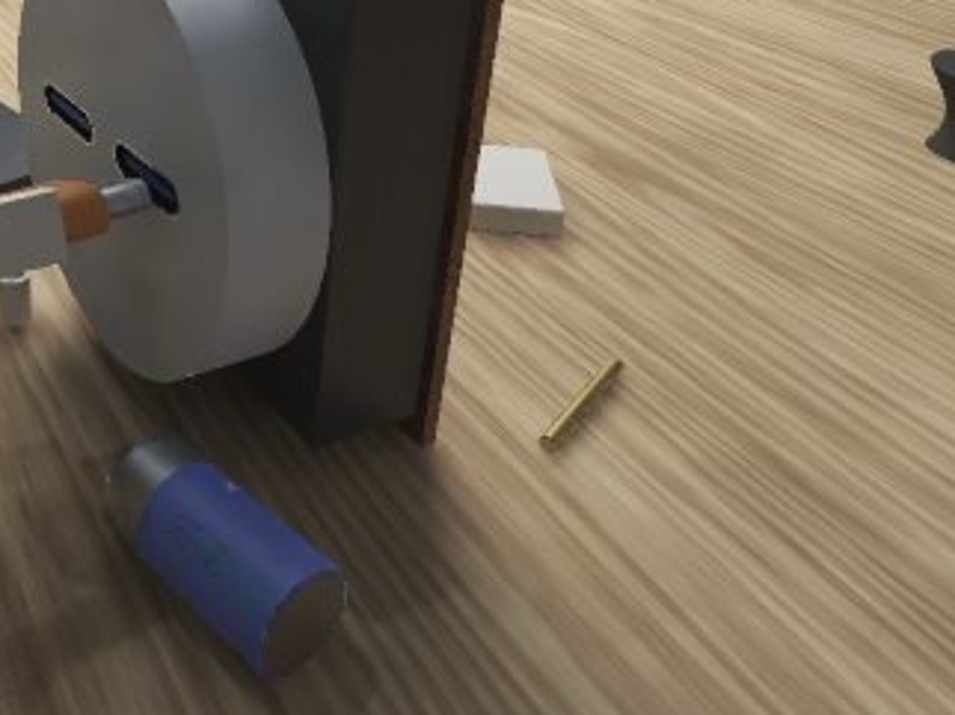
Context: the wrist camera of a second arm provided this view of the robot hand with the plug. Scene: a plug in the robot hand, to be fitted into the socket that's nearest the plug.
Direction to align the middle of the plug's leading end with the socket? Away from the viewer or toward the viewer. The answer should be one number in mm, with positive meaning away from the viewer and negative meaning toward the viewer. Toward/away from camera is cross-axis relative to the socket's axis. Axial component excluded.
-6.2
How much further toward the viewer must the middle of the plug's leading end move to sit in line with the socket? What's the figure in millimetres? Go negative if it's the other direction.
6.2
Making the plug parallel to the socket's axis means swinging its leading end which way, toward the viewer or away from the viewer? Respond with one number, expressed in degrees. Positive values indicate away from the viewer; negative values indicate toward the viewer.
2
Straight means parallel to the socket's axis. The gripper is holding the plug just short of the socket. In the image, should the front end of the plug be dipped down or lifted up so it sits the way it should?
down
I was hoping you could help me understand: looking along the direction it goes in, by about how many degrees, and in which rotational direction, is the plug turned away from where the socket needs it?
24° counterclockwise
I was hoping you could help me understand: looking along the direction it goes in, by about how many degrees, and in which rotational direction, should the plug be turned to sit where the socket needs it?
24° clockwise
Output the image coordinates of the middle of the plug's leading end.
x=124, y=192
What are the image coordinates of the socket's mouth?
x=144, y=178
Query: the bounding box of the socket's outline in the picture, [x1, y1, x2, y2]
[115, 143, 177, 215]
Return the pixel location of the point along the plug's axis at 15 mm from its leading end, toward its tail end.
x=69, y=207
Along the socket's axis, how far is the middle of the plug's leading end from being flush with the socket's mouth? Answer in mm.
3.5 mm
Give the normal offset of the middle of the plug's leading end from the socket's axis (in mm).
6.5 mm
